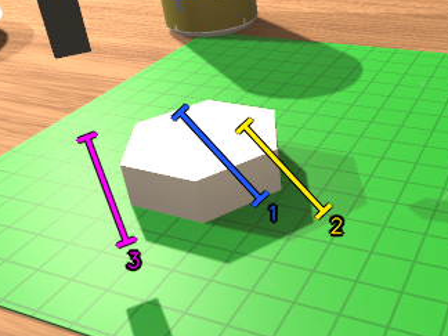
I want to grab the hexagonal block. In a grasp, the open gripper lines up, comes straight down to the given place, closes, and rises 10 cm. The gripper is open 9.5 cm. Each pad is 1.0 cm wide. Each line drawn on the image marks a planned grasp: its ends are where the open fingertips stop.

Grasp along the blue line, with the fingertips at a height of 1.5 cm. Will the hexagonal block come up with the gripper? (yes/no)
yes
